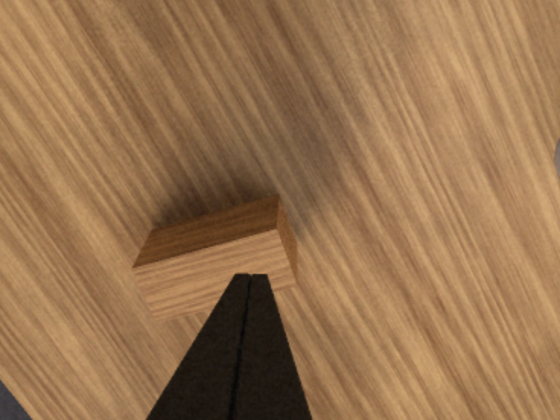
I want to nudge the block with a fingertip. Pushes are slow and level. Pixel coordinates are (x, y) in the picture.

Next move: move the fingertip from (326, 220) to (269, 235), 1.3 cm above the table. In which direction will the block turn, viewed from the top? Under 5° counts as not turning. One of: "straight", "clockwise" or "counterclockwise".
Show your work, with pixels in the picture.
In the picture, it goes mostly left.
The center of mass is at (220, 256). Projected to the push's height, it's at (221, 248).
The push's line passes through the center of mass.
Pushing left, through the center of mass, slides it with almost no turn.
Answer: straight
